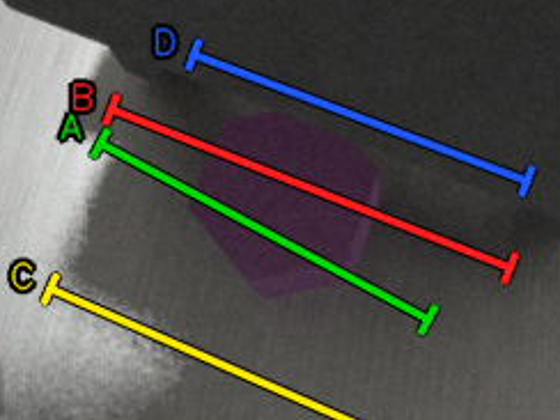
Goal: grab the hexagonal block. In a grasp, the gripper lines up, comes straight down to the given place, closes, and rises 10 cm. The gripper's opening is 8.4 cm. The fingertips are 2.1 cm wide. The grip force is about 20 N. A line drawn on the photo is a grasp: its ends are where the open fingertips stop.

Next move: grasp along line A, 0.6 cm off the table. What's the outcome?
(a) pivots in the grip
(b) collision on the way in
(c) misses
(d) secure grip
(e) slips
d
